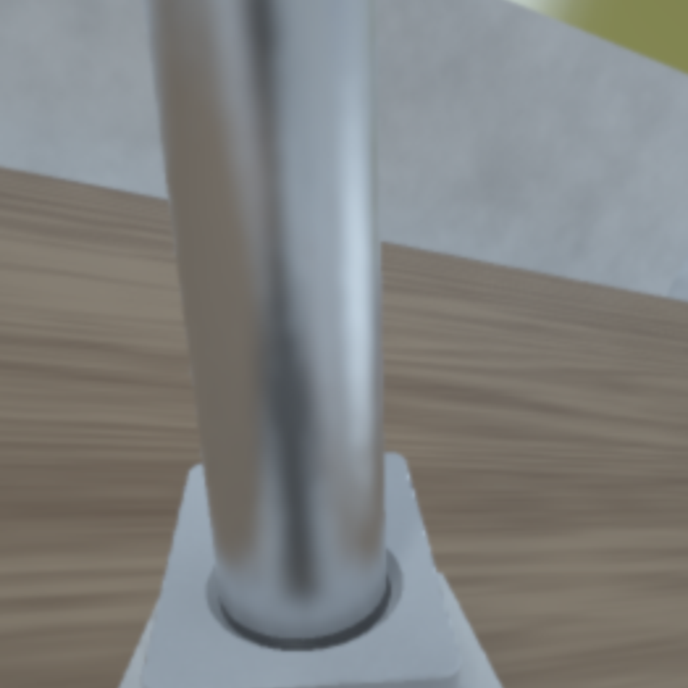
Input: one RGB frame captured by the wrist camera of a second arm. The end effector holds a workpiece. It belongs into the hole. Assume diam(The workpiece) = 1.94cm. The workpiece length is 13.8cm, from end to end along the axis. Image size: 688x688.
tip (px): (302, 579)
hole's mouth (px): (304, 579)
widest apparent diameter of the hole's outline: 173 px
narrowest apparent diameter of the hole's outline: 111 px
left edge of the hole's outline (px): (218, 586)
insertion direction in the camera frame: [0.05, 0.91, 0.41]
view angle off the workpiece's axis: 52 deg
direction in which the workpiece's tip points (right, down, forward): [0.05, 0.91, 0.41]
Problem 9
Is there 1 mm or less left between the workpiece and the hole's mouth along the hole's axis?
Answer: yes
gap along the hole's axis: 0 mm
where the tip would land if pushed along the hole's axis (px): (302, 580)
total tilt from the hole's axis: 0 deg
